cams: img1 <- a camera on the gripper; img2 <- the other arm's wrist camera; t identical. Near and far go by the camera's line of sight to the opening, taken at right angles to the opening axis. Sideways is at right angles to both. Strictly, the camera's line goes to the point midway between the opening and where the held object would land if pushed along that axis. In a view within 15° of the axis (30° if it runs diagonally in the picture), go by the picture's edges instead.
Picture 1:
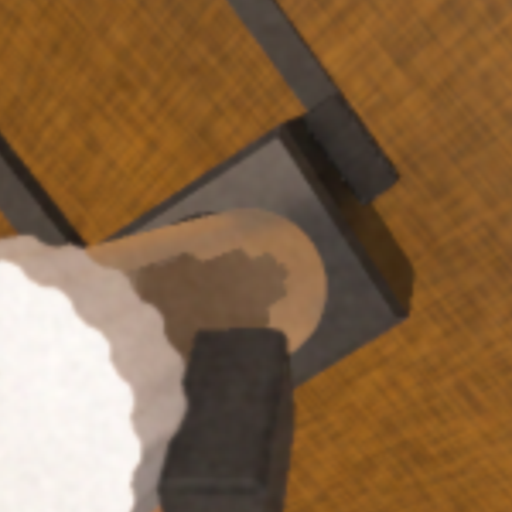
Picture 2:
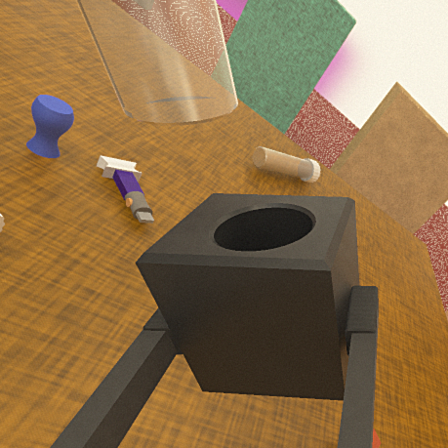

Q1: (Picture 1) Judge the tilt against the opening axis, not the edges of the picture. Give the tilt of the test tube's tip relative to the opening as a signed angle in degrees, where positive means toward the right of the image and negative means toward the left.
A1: +5.7°

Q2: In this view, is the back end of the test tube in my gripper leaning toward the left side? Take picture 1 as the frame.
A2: Yes

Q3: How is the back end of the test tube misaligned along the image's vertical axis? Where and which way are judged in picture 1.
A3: Tilted up

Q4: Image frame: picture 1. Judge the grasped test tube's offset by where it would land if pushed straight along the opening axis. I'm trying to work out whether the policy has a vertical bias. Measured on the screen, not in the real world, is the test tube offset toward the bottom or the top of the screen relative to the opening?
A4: Top

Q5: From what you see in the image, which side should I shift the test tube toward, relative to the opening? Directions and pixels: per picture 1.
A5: The left
